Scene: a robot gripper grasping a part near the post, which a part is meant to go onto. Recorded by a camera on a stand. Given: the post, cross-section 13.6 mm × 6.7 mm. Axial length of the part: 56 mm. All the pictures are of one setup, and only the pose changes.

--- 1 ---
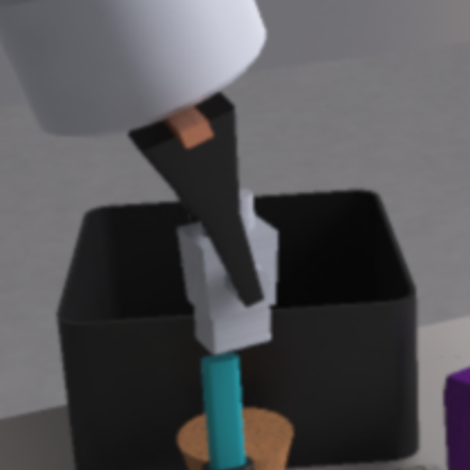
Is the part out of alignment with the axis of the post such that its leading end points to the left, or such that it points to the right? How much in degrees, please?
Left, 1°
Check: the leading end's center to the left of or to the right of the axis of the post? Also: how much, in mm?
Right, 5.6 mm
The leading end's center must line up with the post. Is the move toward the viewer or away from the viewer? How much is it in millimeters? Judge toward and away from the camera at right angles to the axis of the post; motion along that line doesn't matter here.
Toward, 3.0 mm
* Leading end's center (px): (233, 339)
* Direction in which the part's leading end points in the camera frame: [0.03, 0.92, 0.40]

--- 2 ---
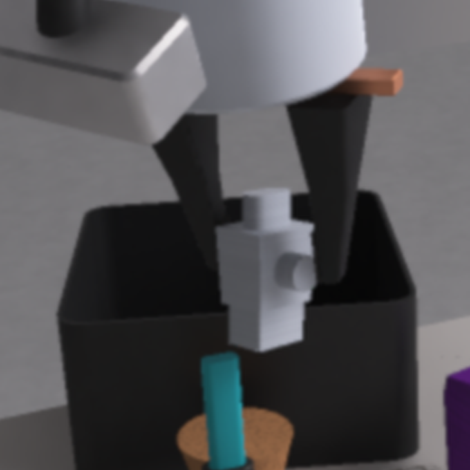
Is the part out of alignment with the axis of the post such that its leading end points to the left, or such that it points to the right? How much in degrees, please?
Left, 4°
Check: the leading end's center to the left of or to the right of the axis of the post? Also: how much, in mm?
Right, 17.4 mm
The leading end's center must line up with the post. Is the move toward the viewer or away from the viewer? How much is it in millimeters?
Toward, 4.1 mm
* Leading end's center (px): (266, 341)
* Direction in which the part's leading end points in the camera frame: [-0.01, 0.98, 0.22]

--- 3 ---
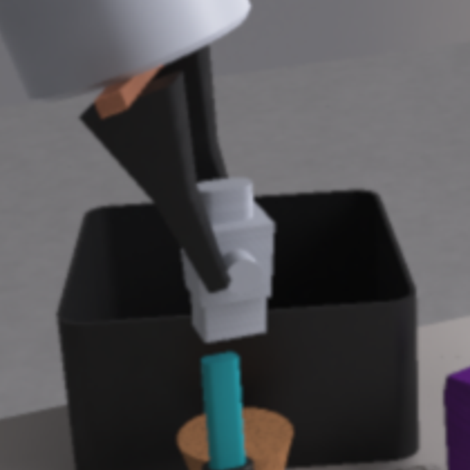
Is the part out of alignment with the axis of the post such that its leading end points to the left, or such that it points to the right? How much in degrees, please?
Left, 2°
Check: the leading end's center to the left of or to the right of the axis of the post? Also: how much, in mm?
Right, 4.3 mm
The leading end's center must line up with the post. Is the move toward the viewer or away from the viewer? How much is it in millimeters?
Toward, 1.4 mm
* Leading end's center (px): (229, 328)
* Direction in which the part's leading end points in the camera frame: [0.02, 0.91, 0.41]
